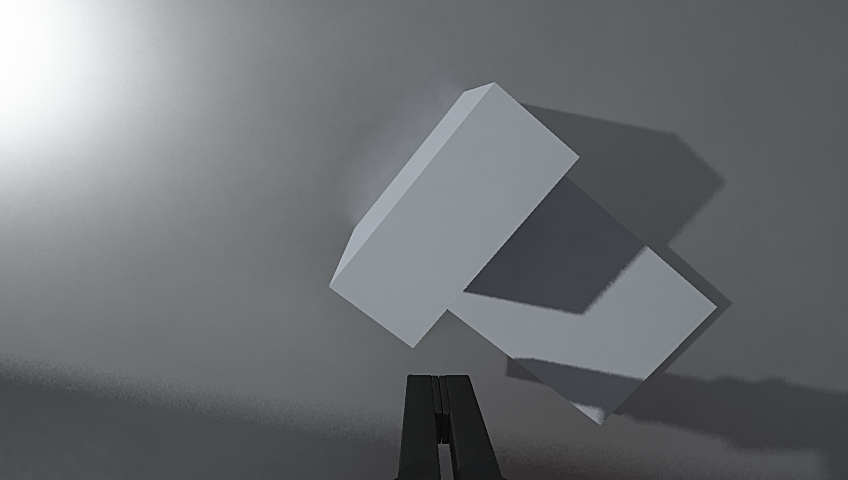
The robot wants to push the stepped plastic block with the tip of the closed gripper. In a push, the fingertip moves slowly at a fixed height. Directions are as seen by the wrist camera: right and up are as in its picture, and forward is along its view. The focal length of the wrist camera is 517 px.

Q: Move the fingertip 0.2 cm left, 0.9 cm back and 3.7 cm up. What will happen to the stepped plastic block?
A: It slides, and turns clockwise by about 15° (seen from above).
